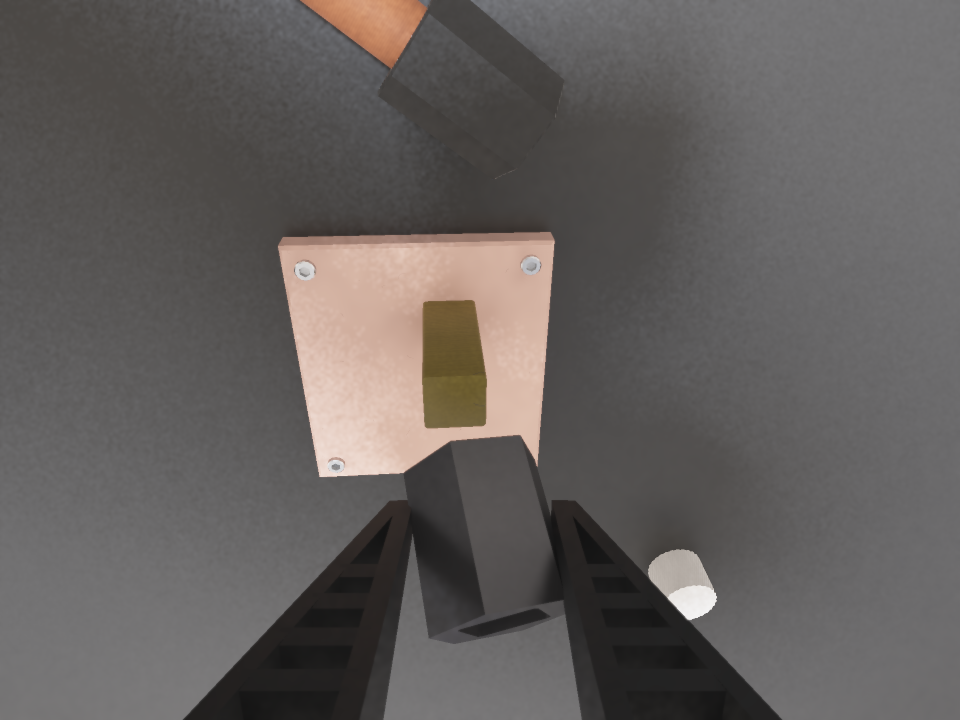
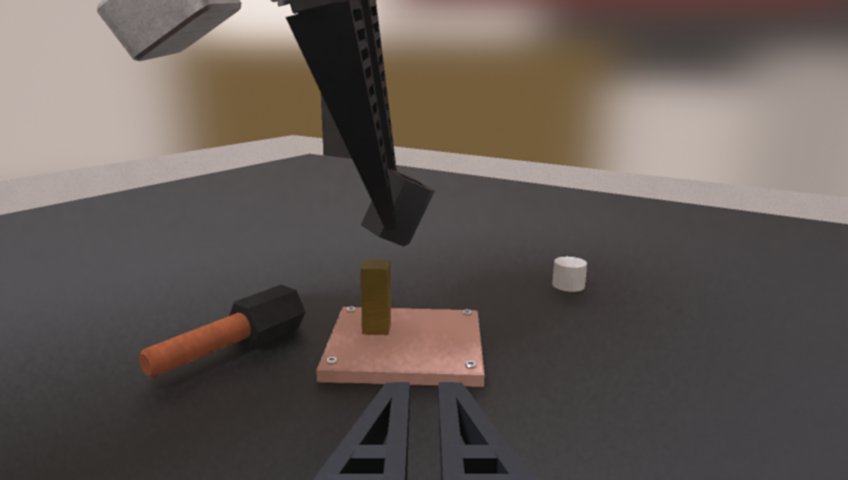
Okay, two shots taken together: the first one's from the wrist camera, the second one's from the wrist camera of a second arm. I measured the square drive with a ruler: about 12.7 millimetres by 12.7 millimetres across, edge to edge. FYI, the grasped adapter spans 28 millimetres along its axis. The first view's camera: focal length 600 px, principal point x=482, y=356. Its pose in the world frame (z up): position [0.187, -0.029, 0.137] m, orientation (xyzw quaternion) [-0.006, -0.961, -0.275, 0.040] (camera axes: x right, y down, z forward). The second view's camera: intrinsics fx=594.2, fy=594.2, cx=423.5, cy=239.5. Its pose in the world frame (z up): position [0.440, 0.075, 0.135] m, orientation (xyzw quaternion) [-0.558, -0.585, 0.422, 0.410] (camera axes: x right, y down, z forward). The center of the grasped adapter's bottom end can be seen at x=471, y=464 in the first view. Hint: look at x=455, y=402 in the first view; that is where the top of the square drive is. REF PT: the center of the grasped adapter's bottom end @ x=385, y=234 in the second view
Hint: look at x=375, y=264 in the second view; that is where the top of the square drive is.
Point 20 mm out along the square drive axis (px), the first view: x=459, y=471
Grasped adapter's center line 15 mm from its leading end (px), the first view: x=488, y=544
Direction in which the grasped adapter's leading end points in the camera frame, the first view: [-0.21, -0.82, 0.53]
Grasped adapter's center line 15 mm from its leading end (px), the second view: x=399, y=205
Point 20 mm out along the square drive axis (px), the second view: x=374, y=222
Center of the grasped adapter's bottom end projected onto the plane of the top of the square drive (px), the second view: x=385, y=262
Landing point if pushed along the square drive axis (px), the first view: x=466, y=419
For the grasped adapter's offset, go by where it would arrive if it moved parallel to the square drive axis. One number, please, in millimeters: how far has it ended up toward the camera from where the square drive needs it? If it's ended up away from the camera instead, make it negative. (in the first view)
-4.6 mm
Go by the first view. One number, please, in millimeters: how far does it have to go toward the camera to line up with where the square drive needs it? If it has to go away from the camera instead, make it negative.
+4.6 mm
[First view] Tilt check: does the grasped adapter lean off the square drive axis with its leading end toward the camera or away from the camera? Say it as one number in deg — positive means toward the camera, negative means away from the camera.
25
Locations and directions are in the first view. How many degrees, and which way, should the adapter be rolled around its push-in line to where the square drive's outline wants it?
20° clockwise.
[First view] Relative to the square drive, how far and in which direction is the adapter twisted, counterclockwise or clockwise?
It's twisted 20° counterclockwise.
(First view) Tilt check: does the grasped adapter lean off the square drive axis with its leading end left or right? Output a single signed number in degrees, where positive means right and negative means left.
-7
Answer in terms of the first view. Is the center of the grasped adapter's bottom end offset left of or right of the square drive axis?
Right
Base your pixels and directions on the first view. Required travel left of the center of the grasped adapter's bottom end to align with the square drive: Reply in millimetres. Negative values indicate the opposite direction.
2.1
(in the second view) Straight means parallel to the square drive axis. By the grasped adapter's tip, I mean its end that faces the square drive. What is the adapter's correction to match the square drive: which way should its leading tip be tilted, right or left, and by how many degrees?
Right, 25 degrees
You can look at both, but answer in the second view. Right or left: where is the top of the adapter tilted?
right
